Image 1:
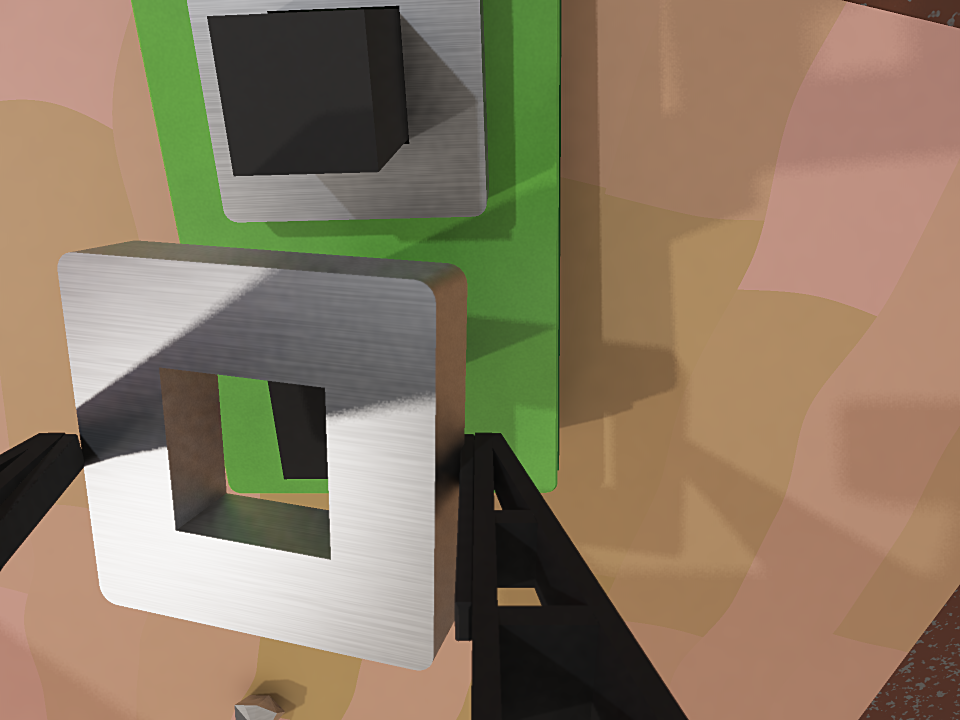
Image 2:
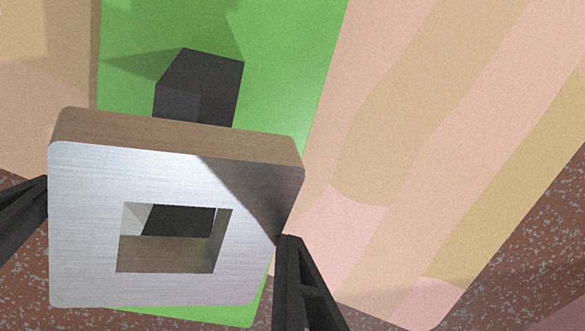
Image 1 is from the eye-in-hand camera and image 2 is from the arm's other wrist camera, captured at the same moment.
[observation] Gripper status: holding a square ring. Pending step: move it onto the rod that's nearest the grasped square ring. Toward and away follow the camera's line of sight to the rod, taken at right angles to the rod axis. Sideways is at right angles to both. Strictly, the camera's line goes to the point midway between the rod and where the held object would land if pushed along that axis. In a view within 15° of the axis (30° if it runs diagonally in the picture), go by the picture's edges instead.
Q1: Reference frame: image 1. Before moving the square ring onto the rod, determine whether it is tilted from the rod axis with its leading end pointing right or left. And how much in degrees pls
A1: Right, 15°
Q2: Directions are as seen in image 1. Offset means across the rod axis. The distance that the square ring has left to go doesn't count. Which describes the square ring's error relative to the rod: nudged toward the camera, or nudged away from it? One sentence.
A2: It's nudged toward the camera.
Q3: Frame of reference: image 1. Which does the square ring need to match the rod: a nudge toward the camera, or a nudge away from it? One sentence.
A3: It needs a nudge away from the camera.
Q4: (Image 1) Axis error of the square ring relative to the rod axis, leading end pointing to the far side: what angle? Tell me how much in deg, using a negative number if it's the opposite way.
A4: +1
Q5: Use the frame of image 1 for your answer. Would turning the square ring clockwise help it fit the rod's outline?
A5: No.
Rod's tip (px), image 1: (337,424)
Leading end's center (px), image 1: (292,430)
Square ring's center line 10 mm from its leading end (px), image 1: (259,454)
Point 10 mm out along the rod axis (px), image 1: (326,450)
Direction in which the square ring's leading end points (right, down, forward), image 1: [0.28, -0.27, 0.92]
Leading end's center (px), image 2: (172,205)
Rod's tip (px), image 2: (190,130)
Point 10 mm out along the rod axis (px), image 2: (185,143)
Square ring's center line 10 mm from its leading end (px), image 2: (172,230)
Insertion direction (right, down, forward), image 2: [-0.04, -0.48, 0.88]
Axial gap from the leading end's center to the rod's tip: 24.9 mm
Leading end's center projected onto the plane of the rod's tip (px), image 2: (186,164)
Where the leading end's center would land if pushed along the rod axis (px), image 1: (328,366)
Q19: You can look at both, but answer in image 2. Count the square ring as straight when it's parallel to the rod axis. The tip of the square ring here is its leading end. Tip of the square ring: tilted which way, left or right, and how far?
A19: 14° to the left
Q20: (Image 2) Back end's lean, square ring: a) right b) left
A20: a
